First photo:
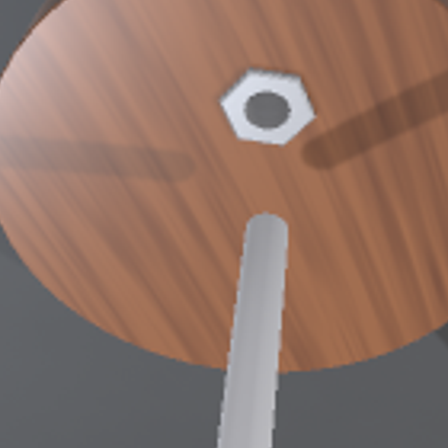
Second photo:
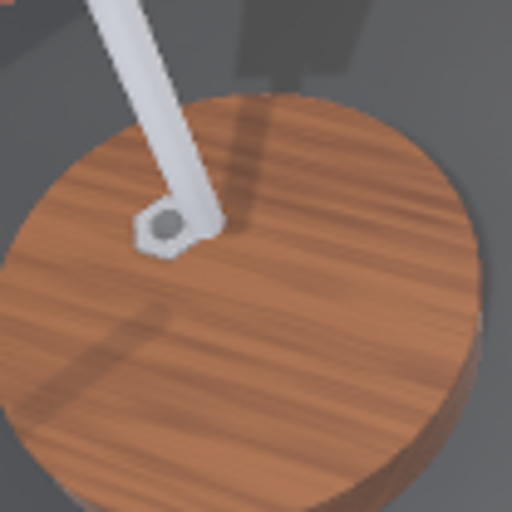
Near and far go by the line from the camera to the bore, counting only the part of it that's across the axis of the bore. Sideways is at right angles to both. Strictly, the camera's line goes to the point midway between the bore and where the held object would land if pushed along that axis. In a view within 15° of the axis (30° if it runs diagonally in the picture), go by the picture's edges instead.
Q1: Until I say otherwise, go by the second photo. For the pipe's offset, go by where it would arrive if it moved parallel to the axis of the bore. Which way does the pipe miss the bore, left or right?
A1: right
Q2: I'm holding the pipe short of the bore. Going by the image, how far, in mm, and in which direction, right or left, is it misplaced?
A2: 6.3 mm, right
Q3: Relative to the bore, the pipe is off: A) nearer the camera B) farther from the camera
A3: A
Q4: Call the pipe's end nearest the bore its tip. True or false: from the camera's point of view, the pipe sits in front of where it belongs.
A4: True
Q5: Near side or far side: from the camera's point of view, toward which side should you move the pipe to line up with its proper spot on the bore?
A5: Far side
